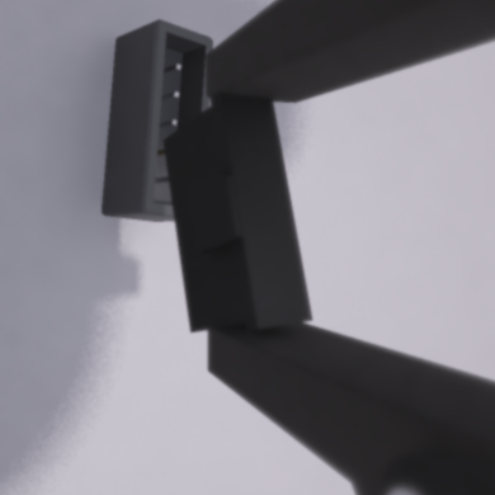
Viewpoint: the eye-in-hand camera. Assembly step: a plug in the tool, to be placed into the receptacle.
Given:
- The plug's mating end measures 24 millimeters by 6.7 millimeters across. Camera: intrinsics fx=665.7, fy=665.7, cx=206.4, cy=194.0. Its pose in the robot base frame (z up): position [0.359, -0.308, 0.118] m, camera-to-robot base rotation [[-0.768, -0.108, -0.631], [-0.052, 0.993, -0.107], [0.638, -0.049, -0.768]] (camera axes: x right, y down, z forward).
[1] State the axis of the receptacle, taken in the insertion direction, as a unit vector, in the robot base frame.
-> [0.00, 0.00, -1.00]
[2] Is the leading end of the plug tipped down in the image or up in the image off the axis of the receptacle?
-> down
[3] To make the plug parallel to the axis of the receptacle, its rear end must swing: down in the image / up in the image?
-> down
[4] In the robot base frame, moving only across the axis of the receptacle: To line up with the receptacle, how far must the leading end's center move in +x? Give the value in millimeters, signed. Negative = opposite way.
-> -5
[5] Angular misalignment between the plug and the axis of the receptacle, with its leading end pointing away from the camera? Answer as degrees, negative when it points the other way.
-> 6
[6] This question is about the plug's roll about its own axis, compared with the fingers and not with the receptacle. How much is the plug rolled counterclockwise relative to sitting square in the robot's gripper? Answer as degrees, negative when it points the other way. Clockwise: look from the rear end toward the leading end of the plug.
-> 2
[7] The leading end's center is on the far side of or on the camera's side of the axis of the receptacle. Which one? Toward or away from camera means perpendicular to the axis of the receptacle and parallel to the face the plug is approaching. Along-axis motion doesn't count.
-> camera's side
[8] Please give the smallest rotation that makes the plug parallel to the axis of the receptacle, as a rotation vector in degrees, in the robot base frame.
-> [-11, -9, 0]
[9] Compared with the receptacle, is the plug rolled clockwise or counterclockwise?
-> counterclockwise
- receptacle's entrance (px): (180, 121)
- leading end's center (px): (198, 232)
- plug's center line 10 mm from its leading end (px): (242, 214)
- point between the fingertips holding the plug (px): (253, 211)
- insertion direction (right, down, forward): [-0.64, 0.05, 0.77]
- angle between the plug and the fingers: 17 degrees
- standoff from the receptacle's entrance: 11 mm
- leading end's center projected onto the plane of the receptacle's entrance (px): (147, 233)
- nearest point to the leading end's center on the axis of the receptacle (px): (232, 109)
